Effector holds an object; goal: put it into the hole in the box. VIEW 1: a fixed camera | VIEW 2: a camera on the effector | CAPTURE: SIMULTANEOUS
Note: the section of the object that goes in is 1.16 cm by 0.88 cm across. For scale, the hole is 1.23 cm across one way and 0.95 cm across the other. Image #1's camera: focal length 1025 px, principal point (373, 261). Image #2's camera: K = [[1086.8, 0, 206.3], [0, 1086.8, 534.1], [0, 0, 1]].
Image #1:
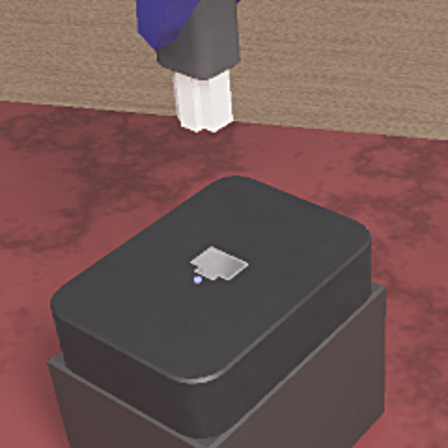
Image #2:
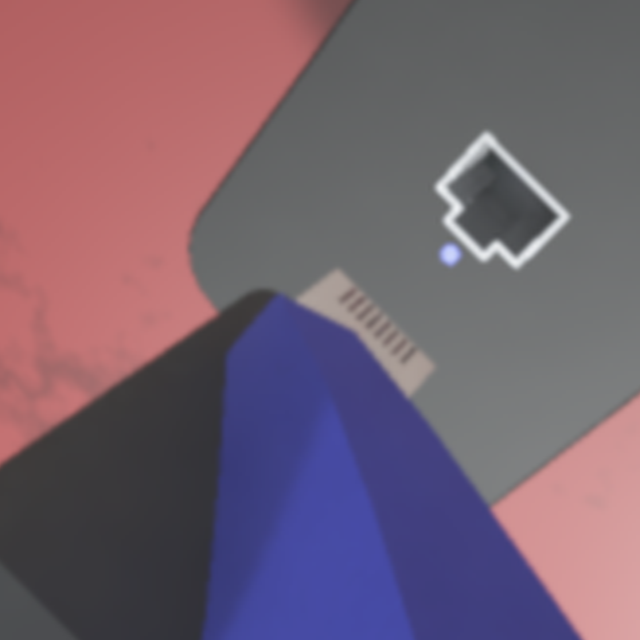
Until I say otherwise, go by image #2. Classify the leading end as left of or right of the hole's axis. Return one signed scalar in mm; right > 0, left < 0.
1
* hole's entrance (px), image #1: (219, 263)
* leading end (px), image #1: (204, 120)
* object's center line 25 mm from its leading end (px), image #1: (195, 22)
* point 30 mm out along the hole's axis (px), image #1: (208, 168)
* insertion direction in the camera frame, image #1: [0.00, 0.79, 0.62]
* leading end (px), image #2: (362, 342)
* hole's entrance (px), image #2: (501, 201)
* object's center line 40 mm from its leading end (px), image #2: (114, 574)
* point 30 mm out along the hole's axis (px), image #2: (413, 281)
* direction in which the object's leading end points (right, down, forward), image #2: [0.47, -0.47, 0.75]
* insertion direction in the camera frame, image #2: [0.48, -0.48, 0.74]
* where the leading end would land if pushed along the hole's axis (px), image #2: (505, 208)
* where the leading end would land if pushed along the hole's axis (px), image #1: (221, 265)

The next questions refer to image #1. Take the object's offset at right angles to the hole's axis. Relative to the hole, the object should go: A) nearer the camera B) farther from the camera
B
